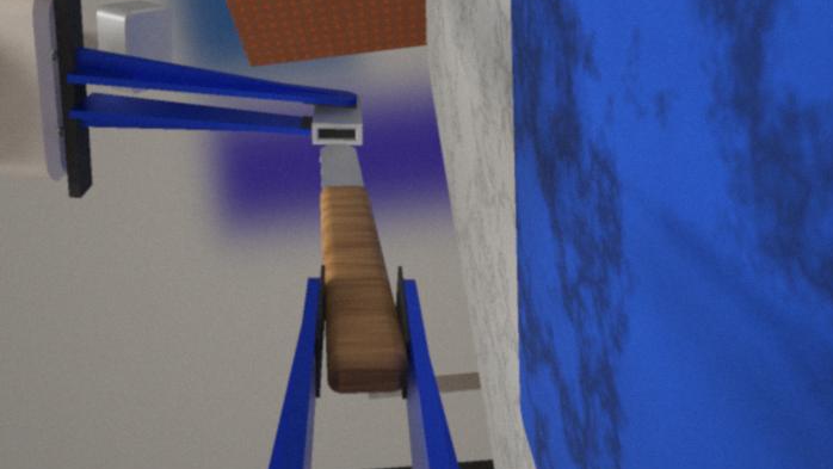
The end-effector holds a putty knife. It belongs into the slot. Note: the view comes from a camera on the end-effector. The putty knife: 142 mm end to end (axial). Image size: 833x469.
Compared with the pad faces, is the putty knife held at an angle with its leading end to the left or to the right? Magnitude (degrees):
Left, 4°
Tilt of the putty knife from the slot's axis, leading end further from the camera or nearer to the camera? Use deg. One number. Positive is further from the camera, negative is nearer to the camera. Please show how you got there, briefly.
If it were straight, the putty knife would be seen about 22° from end-on
It's seen about 17° from end-on
Its back end leans 22 - 17 = 5° nearer to the camera, so its leading end points further from the camera
=> 5
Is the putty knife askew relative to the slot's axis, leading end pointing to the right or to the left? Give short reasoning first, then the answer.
Leading end at (337, 145)
50 mm back along its center line: (343, 191)
If it were straight, that would be at (336, 203)
The difference has a component of 7.0 px to the right
At about 3.15 px/mm, that's 7.0 / 3.15 = 2.2 mm
Its back end leans asin(2.2 / 50) = 3° that way, so its leading end points to the left
=> Left
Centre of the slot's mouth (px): (337, 134)
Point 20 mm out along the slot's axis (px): (337, 153)
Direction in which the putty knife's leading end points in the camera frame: [-0.06, -0.31, 0.95]
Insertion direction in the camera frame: [-0.02, -0.39, 0.92]
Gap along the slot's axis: 11.1 mm
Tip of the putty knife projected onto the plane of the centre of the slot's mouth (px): (337, 135)
